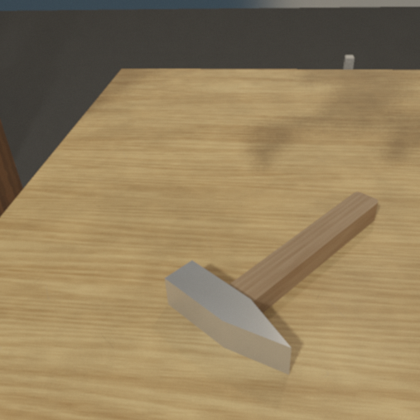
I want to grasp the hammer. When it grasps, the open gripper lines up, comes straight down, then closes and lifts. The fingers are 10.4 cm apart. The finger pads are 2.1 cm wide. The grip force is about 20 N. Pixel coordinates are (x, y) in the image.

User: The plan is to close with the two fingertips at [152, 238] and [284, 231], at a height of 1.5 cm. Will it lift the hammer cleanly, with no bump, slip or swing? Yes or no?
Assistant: No
